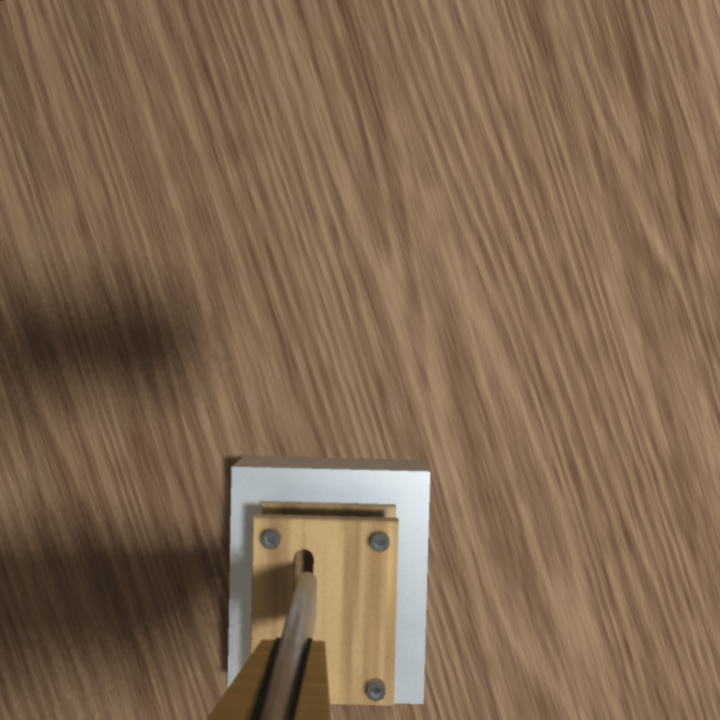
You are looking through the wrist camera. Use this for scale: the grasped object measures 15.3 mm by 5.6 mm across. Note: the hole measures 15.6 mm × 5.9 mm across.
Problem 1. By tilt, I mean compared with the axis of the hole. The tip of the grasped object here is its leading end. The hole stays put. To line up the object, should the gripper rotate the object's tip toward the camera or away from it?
Rotate the tip 2° away from the camera.

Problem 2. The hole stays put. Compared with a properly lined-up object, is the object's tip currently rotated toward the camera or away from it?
The tip is rotated 2° toward the camera.

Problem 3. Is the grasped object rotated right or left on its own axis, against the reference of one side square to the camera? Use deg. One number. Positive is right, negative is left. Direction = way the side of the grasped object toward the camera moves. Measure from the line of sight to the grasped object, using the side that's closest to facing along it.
-11

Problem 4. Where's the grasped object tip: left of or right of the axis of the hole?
right

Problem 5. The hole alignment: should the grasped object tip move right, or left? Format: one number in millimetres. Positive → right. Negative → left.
-3

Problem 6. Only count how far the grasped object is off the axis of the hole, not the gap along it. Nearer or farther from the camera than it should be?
farther

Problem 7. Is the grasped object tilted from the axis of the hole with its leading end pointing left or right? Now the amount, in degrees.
1° left
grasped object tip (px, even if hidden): [307, 596]
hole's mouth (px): [303, 575]
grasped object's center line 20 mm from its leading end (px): [294, 652]
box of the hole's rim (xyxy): [292, 549, 313, 602]
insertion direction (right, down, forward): [0.00, -0.02, 1.00]
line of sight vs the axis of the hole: 30°
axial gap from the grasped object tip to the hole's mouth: 6 mm
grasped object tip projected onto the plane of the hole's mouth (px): [310, 584]
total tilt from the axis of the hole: 2°
